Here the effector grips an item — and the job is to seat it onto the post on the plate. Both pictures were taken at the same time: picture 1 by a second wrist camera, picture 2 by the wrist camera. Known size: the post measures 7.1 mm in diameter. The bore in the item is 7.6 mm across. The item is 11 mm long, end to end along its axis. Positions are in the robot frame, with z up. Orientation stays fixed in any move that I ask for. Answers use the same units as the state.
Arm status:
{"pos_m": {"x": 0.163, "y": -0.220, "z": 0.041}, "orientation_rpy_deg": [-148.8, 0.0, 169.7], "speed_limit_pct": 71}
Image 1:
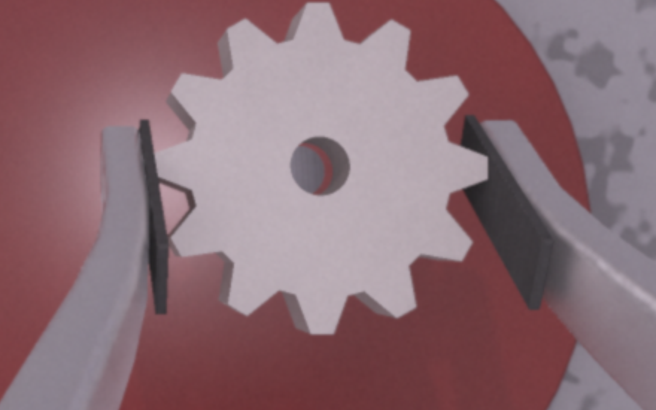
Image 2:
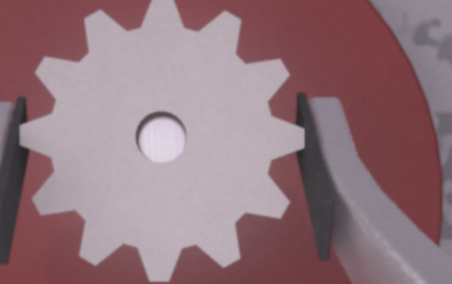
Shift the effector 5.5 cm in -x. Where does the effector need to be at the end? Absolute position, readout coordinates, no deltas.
{"x": 0.108, "y": -0.220, "z": 0.041}
